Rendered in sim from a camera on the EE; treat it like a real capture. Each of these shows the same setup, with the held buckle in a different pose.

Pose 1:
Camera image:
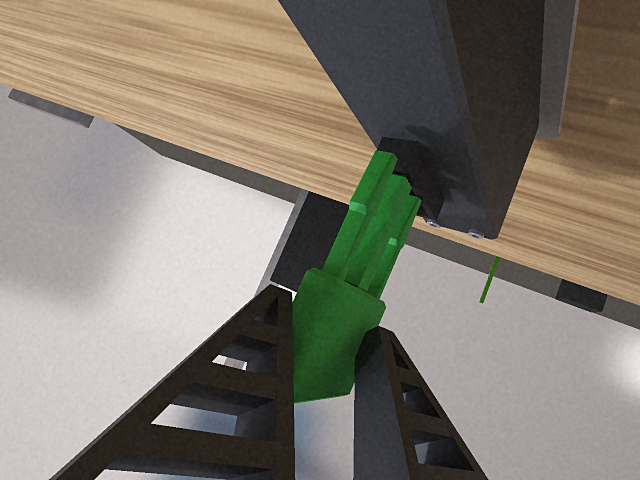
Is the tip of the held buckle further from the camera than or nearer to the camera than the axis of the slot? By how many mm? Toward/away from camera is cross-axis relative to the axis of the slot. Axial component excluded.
nearer, 12 mm
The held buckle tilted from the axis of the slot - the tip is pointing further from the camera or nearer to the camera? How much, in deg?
0 degrees
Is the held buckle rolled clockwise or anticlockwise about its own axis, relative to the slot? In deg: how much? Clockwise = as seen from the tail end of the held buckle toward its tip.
clockwise, 1 degree
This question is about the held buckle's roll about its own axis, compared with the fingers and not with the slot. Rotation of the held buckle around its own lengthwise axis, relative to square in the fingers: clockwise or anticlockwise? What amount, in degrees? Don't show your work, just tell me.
clockwise, 29 degrees
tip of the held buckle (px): (400, 178)

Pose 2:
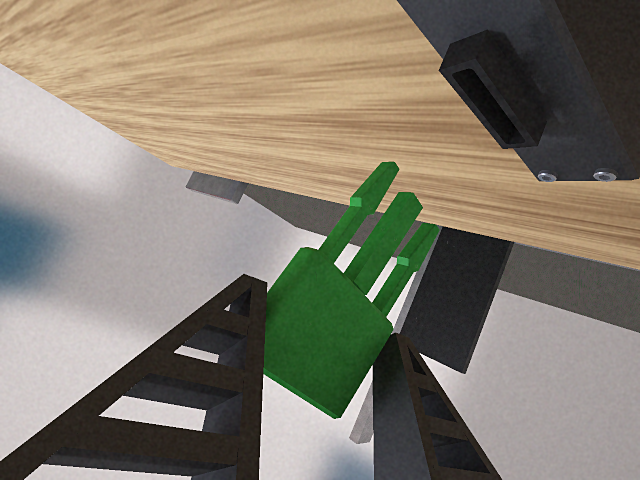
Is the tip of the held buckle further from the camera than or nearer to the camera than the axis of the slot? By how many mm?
further, 5 mm
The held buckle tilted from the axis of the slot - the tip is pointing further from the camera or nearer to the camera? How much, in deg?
further, 11 degrees
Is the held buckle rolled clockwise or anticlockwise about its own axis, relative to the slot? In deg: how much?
clockwise, 1 degree
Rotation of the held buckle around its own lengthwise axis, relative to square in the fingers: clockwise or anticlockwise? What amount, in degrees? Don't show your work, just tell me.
clockwise, 7 degrees
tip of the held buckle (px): (411, 198)

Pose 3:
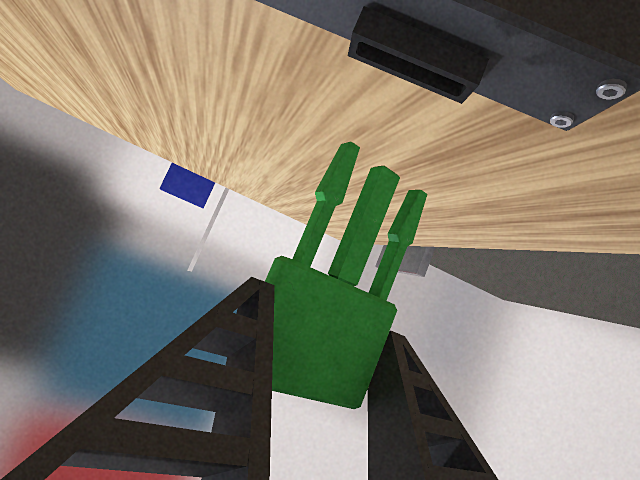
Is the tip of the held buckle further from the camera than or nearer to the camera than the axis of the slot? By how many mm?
nearer, 2 mm
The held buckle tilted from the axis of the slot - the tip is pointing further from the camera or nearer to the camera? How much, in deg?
0 degrees
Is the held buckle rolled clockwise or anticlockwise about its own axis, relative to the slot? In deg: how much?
clockwise, 28 degrees
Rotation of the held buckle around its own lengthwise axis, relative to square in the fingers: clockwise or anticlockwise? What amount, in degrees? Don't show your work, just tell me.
0 degrees
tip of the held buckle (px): (386, 170)

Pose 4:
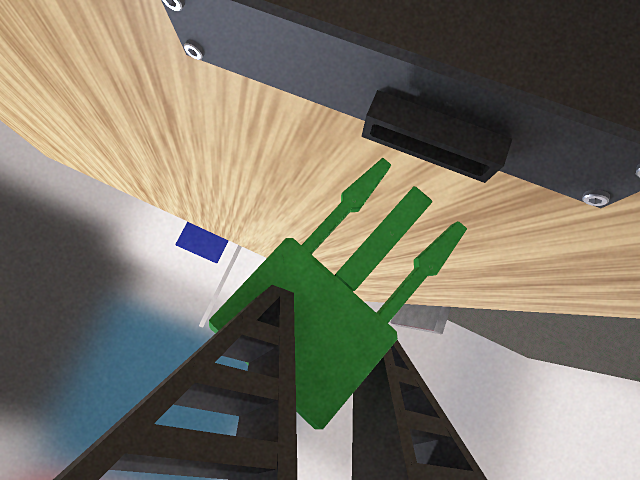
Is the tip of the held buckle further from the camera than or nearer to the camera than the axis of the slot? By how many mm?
further, 1 mm
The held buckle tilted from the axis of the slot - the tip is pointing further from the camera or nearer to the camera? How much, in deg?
0 degrees
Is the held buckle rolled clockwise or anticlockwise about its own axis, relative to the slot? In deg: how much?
clockwise, 3 degrees
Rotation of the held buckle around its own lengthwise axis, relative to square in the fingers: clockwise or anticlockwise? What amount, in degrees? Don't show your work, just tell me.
anticlockwise, 33 degrees
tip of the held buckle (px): (421, 195)

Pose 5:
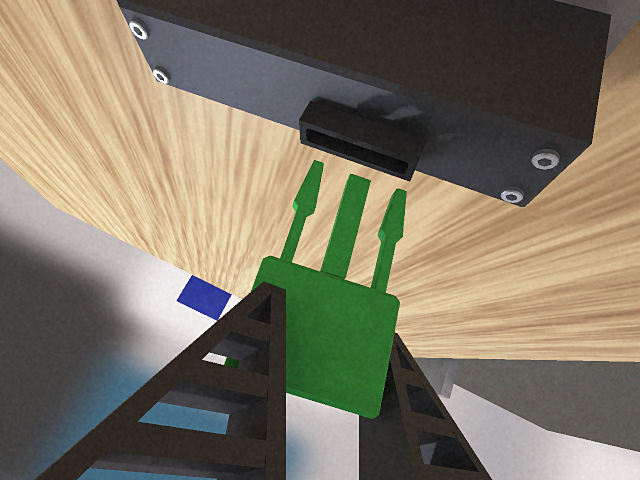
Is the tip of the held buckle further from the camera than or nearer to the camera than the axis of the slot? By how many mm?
0 mm
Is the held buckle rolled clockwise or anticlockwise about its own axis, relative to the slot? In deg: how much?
clockwise, 10 degrees
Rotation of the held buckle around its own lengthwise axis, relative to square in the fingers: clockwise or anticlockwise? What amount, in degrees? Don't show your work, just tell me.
anticlockwise, 26 degrees
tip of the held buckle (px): (358, 180)
